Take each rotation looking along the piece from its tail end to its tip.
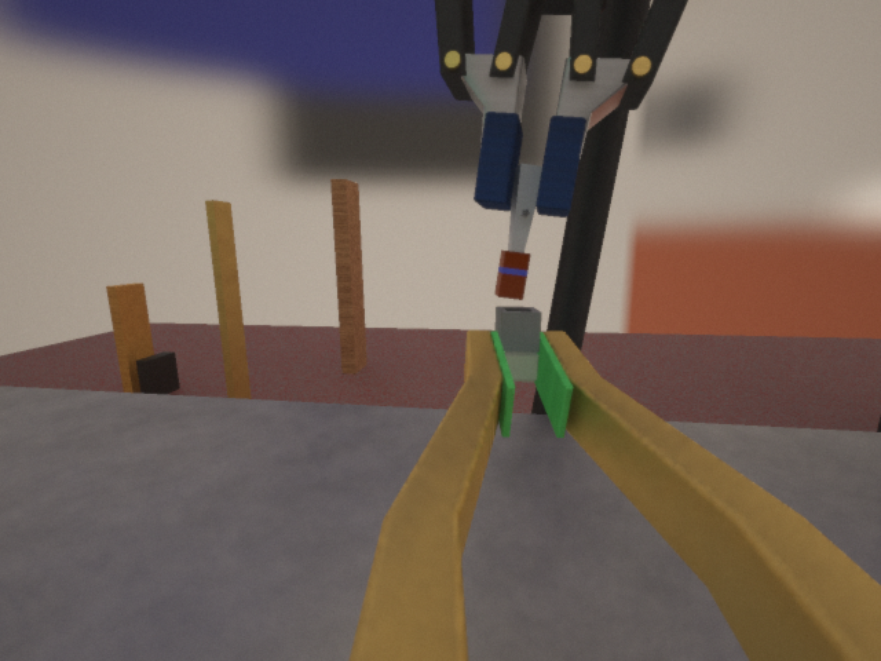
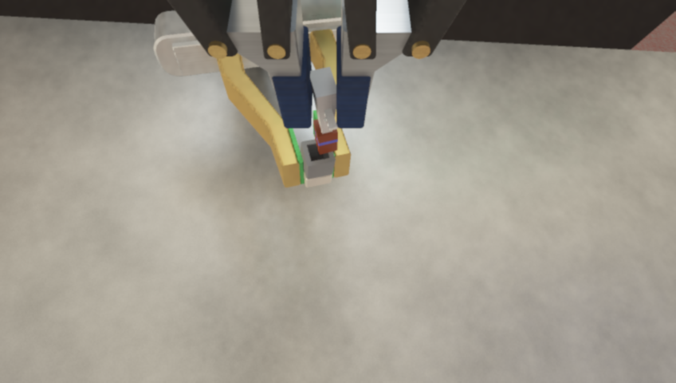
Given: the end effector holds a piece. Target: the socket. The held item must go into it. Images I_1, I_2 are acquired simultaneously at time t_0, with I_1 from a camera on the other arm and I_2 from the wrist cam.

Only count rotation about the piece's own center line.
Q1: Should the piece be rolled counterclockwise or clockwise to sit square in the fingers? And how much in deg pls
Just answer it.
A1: clockwise, 15 degrees

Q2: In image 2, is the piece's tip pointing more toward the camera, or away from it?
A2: away
